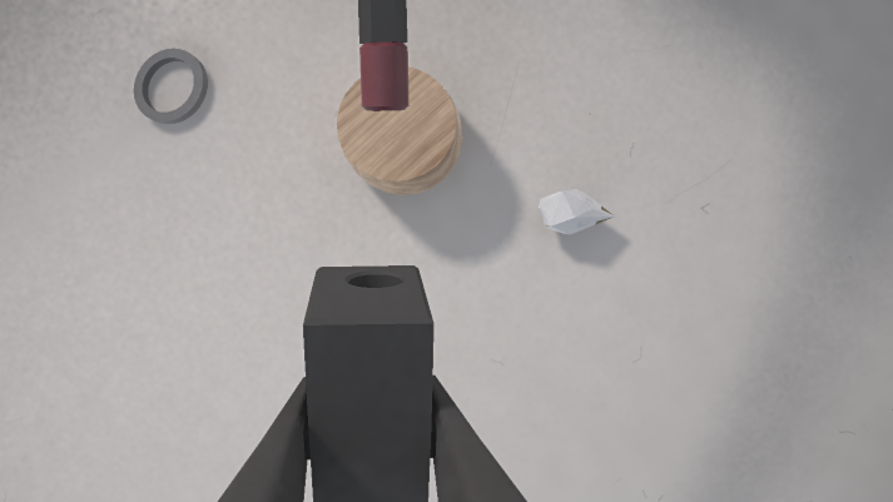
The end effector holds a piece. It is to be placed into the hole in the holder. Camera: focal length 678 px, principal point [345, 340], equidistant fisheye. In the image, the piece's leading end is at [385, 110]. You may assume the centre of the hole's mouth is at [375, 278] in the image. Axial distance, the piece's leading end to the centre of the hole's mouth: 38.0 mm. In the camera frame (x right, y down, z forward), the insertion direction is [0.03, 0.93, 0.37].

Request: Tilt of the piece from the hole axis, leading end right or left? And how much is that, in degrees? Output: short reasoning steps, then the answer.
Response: Leading end at [385, 110]
10 mm back along its center line: [384, 65]
If it were straight, that would be at [384, 65]
The difference has a component of 0.3 px left
At about 4.62 px/mm, that's 0.3 / 4.62 = 0.1 mm
Its back end leans asin(0.1 / 10) = 1° that way, so its leading end points right
Answer: Right, 1 degree

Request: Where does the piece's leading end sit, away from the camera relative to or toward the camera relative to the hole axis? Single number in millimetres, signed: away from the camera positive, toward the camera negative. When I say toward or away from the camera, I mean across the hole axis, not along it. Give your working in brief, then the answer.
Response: Leading end at [385, 110], hole at [375, 278]
Gap along the axis ≈ 38.0 mm
Pushed straight in, it lands at [387, 275]
Its miss has a component of 2.8 px away from the camera
Scale that way ≈ 1.23 px/mm
Offset = 2.8 / 1.23 = 2.3 mm
Answer: 2.3

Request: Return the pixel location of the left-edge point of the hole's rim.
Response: [348, 279]

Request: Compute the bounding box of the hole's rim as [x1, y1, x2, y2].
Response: [348, 271, 402, 286]

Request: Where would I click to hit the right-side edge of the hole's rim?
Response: [402, 278]

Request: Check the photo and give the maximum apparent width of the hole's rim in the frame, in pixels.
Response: 54 px

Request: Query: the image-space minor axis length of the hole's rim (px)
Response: 15 px

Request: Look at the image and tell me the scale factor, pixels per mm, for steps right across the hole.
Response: 4.4

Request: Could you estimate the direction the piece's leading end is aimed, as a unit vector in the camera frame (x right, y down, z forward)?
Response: [0.03, 0.93, 0.37]

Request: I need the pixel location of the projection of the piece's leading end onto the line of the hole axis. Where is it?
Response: [372, 110]

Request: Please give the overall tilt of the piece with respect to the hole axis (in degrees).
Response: 0 degrees

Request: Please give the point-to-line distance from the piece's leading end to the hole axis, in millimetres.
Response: 3.7 mm
